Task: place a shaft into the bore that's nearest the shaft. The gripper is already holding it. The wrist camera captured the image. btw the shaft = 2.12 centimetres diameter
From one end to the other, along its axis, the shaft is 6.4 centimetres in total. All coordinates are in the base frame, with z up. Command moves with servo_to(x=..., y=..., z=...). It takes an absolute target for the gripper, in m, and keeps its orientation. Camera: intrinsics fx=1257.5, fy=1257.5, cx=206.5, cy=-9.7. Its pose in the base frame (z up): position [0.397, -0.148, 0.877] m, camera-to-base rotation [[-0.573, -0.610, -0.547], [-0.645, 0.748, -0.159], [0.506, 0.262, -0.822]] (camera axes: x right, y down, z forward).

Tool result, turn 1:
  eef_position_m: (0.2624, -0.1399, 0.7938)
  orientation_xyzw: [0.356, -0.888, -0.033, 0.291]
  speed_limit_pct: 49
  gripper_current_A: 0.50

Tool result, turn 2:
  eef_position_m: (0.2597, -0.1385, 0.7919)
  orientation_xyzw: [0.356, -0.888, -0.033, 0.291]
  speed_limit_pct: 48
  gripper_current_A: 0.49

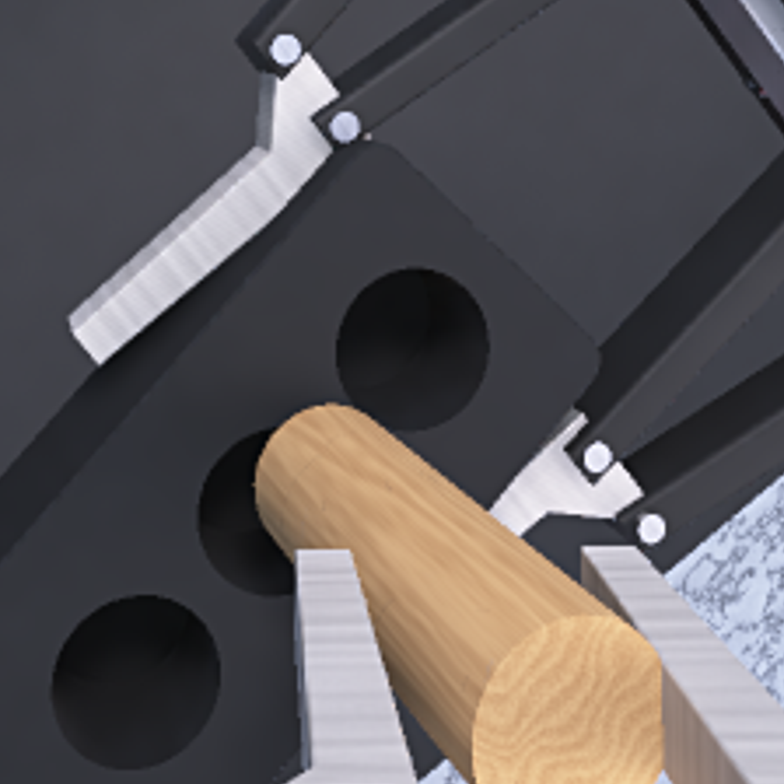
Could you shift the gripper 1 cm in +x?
servo_to(x=0.2697, y=-0.1385, z=0.7919)
